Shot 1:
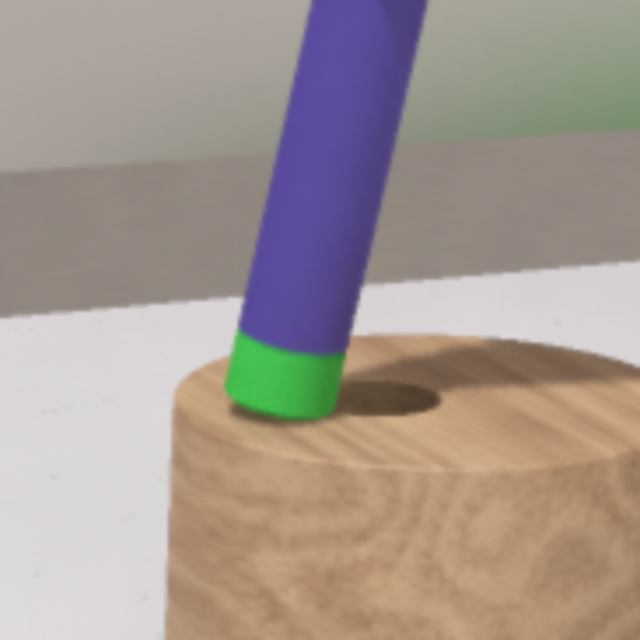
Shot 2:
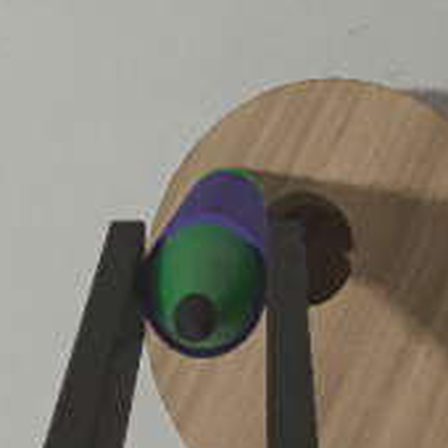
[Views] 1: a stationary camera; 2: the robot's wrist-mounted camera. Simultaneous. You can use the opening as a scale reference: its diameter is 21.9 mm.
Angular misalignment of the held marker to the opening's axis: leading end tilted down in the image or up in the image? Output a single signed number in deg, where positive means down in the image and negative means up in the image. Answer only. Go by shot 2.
-10
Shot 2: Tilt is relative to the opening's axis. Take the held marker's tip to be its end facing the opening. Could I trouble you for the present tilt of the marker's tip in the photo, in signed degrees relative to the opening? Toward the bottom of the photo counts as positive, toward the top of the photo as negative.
-10°
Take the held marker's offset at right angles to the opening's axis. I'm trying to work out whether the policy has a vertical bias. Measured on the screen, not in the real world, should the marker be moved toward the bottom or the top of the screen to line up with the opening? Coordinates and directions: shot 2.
Bottom
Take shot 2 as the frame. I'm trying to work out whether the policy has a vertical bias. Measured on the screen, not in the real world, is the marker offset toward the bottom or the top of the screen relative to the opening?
Top
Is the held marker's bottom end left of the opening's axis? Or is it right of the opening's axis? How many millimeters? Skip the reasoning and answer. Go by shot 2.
left, 16.4 mm
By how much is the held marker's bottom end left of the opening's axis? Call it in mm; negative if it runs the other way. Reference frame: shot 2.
16.4
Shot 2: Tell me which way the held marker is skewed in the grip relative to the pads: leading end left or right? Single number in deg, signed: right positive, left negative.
0
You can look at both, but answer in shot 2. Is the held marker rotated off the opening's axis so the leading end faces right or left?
left
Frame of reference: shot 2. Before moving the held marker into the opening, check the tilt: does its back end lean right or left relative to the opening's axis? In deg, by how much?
right, 4°
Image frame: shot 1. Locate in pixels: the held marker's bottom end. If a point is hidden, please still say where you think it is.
[277, 403]
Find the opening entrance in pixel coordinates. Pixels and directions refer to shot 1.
[374, 398]
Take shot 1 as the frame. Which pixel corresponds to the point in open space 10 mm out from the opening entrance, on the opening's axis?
[376, 337]
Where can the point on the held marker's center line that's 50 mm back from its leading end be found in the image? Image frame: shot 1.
[347, 98]
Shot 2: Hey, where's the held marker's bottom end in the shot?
[226, 211]
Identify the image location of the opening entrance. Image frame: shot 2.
[303, 247]
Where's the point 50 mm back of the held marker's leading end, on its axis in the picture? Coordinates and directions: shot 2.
[215, 246]
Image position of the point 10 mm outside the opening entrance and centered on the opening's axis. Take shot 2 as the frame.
[301, 246]
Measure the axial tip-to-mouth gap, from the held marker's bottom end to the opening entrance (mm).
1.6 mm
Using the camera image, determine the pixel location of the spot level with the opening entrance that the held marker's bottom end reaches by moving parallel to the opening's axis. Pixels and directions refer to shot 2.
[226, 211]
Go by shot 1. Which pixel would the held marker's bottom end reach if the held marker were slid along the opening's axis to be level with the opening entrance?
[277, 412]
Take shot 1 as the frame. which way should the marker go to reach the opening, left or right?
right
